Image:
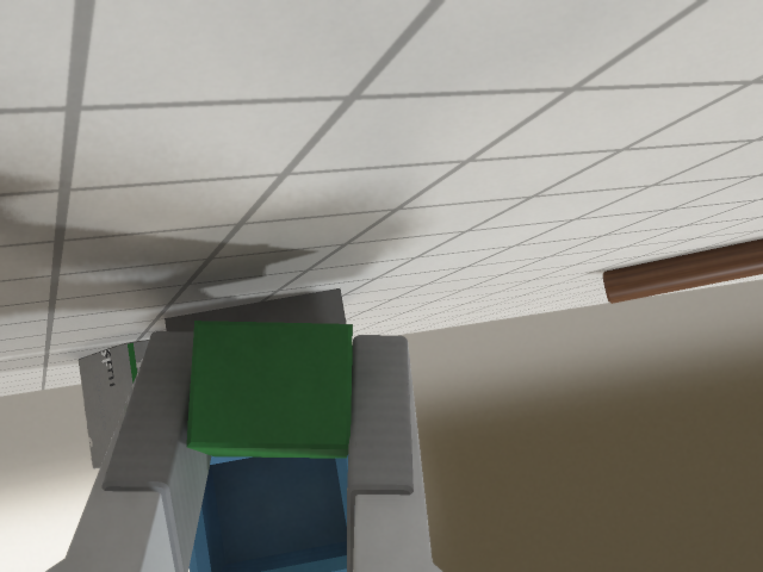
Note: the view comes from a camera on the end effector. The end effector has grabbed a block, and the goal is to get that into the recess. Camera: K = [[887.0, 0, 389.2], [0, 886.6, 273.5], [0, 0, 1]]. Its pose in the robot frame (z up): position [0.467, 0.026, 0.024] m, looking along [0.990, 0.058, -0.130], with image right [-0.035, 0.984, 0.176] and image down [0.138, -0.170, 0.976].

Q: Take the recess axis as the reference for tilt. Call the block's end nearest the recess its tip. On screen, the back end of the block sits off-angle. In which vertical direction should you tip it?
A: Down

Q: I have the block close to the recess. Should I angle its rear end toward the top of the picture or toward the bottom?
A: Bottom

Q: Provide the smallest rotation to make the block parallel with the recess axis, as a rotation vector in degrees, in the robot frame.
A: [0, 6, 3]

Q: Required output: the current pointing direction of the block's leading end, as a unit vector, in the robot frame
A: [0.99, -0.05, 0.10]

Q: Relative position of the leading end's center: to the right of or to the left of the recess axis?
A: Right

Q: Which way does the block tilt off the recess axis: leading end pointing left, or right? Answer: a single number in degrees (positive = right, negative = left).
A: -2

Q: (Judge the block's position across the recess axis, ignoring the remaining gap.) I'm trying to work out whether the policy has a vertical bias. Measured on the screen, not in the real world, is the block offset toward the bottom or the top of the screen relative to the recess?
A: Top

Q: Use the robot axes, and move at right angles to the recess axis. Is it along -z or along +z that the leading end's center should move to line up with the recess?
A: +z

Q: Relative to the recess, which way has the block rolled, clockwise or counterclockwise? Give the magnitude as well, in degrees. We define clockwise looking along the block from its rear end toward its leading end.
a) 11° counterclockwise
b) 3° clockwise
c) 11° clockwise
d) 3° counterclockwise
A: c

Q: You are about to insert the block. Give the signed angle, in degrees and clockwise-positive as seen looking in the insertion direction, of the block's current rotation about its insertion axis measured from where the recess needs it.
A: +11°

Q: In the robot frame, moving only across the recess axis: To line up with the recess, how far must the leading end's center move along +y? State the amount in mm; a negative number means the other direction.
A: -5

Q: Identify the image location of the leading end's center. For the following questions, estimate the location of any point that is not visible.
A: (282,405)

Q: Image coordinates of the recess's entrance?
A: (272,512)

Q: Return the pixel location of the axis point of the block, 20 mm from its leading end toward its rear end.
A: (276,393)

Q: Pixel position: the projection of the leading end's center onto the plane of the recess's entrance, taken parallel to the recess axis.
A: (284,405)
